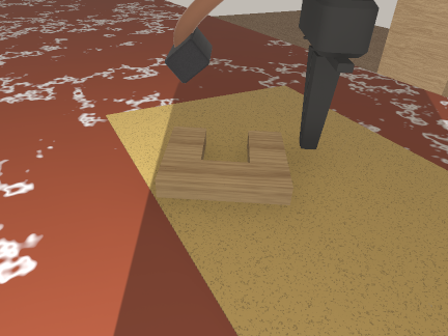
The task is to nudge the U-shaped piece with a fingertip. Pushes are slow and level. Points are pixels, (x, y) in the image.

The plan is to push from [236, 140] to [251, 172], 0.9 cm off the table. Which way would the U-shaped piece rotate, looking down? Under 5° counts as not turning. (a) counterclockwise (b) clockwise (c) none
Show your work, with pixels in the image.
In the image, it goes mostly down.
The center of mass is at [225, 164].
The push's line passes right of the center of mass.
Pushing down, right of the center of mass, turns it clockwise.
Answer: b
